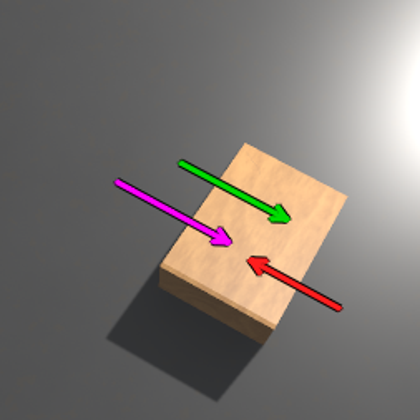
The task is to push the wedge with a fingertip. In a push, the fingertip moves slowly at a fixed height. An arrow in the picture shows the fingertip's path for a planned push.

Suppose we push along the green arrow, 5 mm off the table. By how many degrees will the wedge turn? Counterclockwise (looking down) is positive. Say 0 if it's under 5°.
-46

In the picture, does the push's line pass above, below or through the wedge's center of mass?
Above it

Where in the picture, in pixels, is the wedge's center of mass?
[245, 254]

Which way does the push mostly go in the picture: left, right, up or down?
right

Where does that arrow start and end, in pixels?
From [181, 163] to [286, 219]
